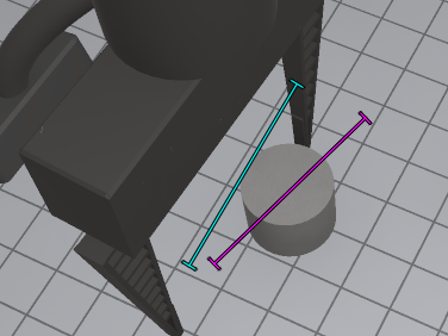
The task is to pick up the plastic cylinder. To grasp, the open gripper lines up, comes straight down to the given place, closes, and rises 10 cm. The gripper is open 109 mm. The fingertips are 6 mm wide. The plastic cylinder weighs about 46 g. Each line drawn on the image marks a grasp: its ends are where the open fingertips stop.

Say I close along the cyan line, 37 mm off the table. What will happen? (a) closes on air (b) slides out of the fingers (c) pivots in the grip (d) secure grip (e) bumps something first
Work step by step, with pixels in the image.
Open fingertips: (189, 265) and (296, 83)
Way in: clear.
Between the pads: nothing. They close 4 mm short of it.
Answer: a
